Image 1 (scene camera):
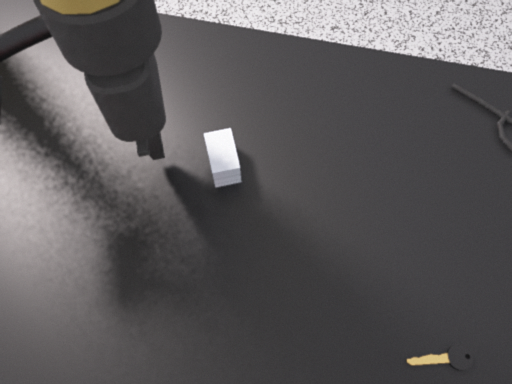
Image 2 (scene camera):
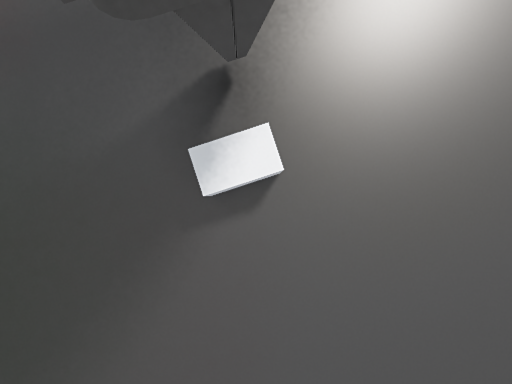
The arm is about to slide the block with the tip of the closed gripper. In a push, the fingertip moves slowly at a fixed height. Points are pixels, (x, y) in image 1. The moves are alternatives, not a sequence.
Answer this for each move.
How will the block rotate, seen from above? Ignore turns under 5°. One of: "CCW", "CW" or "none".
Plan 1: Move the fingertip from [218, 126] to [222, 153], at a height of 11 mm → none
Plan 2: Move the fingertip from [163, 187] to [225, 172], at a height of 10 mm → CCW
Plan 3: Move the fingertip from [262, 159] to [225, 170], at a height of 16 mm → CW
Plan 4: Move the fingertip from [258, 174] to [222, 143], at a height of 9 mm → CCW
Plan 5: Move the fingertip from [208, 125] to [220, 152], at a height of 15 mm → none
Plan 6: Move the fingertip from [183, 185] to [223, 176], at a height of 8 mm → CCW
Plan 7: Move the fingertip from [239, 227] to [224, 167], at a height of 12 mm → none
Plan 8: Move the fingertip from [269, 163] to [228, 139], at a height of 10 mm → CCW
